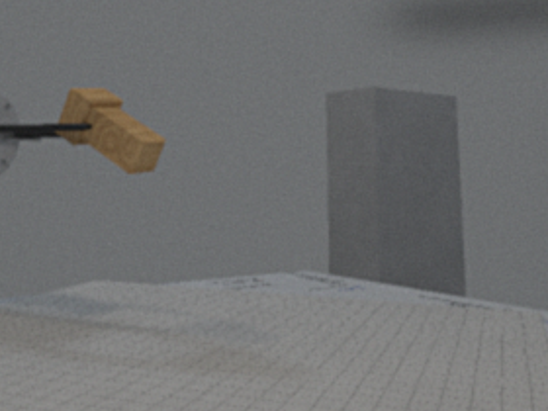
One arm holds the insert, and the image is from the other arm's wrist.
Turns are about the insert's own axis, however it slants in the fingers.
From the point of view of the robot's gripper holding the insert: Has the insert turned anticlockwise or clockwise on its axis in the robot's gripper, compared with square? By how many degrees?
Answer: 6° clockwise
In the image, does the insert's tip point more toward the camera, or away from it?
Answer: toward
